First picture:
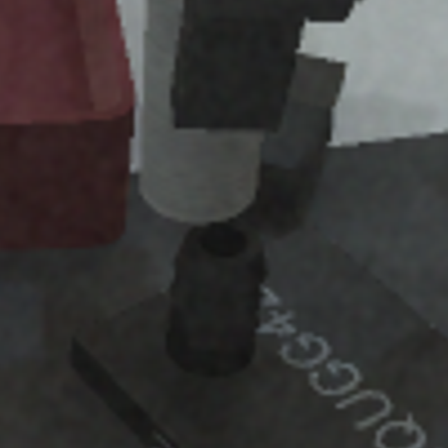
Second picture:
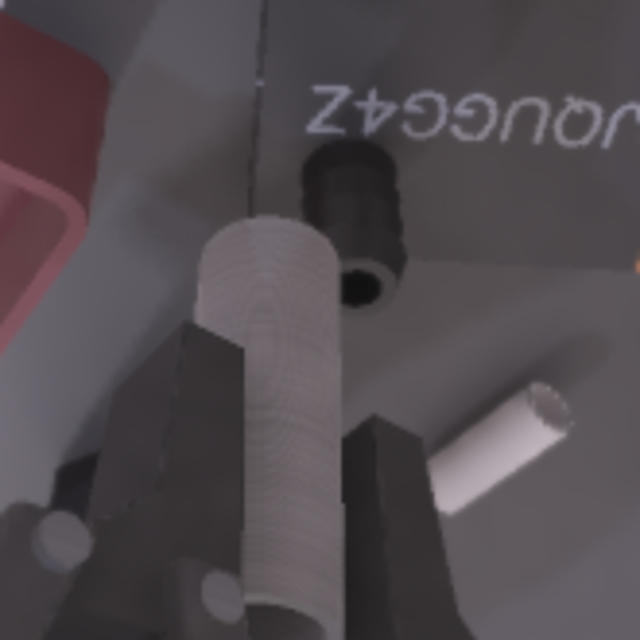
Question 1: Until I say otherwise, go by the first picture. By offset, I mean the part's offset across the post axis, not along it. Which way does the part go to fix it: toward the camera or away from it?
Toward the camera, 12 mm.
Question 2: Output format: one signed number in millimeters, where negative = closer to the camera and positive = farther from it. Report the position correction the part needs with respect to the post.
-12
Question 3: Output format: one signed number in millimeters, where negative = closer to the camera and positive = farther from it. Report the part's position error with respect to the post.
12
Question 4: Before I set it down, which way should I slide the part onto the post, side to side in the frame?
Right
